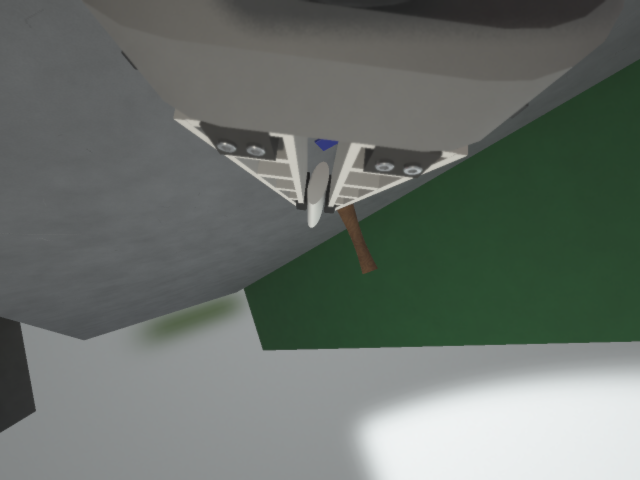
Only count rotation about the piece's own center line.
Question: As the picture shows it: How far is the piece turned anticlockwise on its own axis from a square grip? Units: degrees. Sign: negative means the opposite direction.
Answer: -10
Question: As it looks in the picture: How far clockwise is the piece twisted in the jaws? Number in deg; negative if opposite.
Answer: 10
